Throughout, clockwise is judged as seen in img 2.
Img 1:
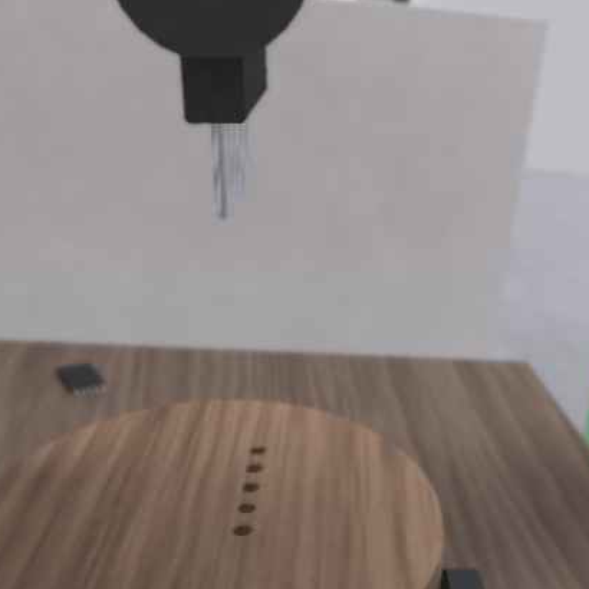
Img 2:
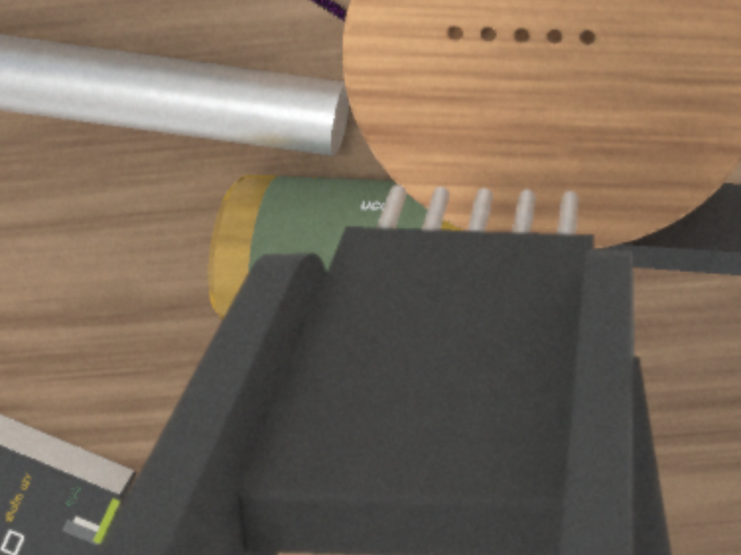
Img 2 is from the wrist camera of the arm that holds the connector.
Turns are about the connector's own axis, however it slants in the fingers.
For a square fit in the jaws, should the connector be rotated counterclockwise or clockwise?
Counterclockwise

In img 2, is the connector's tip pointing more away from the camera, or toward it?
Away

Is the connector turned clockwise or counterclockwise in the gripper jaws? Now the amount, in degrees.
3 degrees clockwise
